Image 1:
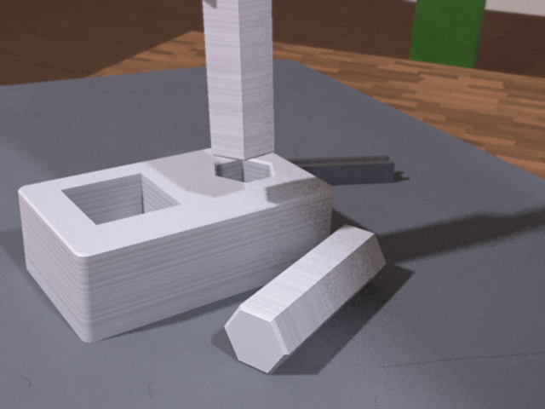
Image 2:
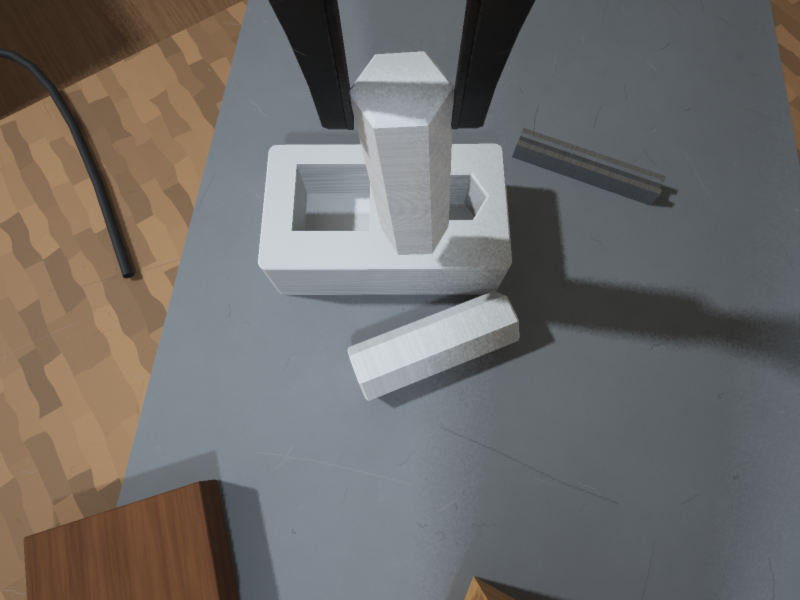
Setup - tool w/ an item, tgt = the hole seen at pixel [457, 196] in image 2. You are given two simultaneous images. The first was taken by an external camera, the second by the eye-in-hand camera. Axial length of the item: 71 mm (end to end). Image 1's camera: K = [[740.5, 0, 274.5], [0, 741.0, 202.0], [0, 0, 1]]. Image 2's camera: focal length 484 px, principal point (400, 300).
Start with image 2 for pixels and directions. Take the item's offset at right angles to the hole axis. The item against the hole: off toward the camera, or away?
toward the camera
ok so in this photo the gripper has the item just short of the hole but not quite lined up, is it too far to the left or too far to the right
too far to the left
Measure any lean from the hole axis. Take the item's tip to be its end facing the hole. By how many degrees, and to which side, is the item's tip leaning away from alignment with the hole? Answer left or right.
4 degrees, right
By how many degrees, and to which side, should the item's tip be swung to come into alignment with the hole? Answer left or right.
4 degrees, left
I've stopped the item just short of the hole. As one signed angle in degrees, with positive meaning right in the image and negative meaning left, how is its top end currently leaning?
-4°
